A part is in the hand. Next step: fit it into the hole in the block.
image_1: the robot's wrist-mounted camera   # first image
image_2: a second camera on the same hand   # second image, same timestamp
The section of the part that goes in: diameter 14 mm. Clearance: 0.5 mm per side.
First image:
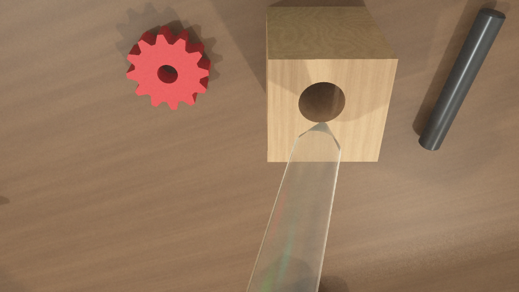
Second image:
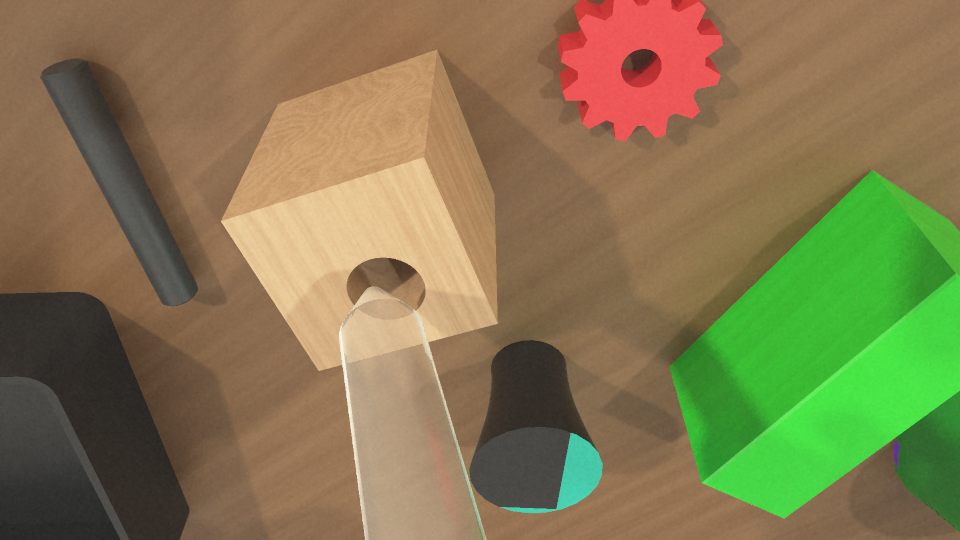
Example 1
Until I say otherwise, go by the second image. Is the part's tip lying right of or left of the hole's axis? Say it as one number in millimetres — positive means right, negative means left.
-2.2
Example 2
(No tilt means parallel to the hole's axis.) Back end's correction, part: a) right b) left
b
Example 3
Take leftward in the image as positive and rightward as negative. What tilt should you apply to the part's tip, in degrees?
-11.6°
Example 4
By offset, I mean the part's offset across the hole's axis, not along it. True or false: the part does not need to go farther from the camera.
False
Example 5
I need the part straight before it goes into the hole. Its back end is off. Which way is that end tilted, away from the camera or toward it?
Toward the camera.
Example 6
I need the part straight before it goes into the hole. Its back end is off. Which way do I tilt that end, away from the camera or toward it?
Away from the camera.
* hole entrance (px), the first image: [321, 103]
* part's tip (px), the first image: [322, 126]
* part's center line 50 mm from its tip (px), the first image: [292, 251]
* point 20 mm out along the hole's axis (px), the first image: [330, 139]
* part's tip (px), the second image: [373, 294]
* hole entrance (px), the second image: [386, 289]
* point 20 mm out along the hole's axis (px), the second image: [374, 362]
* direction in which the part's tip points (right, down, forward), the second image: [-0.23, -0.50, 0.84]
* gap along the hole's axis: 6.9 mm
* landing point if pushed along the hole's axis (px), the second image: [377, 271]
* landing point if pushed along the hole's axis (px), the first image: [320, 114]
